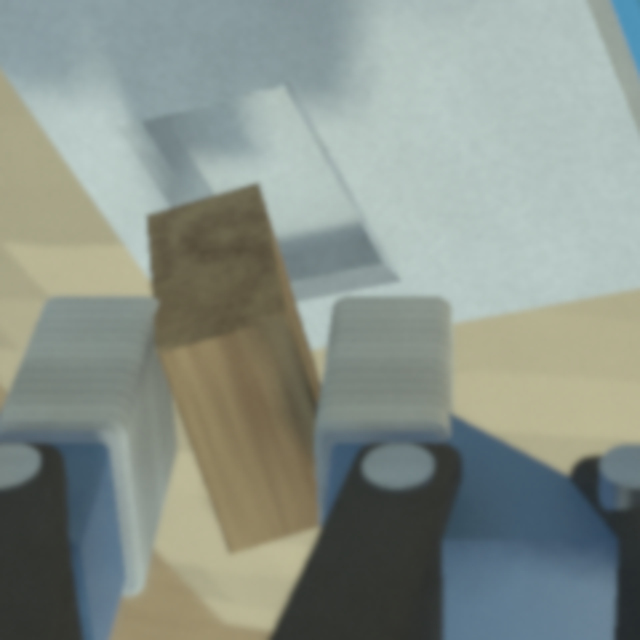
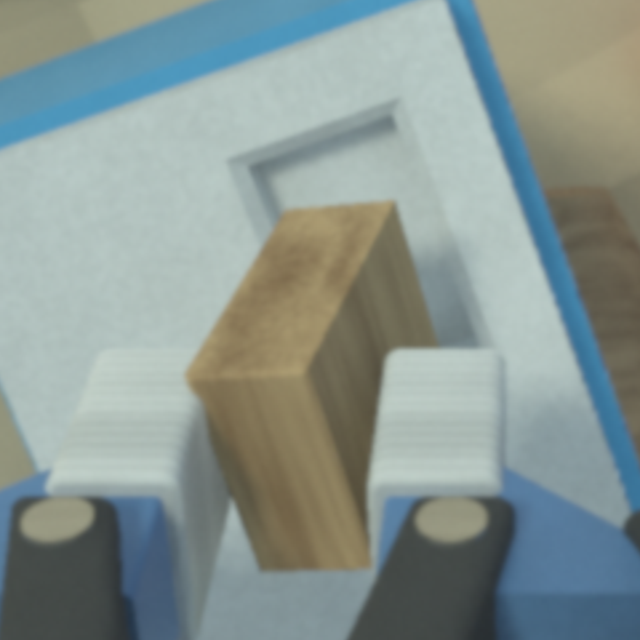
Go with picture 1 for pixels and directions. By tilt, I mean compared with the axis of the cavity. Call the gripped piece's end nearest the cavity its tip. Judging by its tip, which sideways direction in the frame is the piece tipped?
Left

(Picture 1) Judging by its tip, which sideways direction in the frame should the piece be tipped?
Right

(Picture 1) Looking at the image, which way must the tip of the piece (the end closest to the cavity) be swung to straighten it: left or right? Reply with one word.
right

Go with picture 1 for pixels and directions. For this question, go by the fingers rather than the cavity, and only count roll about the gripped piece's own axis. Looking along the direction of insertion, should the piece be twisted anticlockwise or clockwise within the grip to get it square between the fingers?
clockwise

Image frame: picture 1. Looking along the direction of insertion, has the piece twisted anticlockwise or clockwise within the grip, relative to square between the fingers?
anticlockwise

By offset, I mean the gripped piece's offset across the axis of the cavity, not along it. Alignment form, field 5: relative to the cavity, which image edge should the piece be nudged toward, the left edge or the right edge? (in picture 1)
Right edge

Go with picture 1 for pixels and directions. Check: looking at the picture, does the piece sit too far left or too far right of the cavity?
Too far left

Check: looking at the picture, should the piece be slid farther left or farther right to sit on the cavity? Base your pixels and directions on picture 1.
Farther right

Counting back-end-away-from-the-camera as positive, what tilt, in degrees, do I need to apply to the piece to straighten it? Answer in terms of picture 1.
23 degrees

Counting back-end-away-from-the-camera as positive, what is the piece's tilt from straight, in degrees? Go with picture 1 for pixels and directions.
-23 degrees

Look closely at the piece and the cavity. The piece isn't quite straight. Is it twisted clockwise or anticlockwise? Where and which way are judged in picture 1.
clockwise
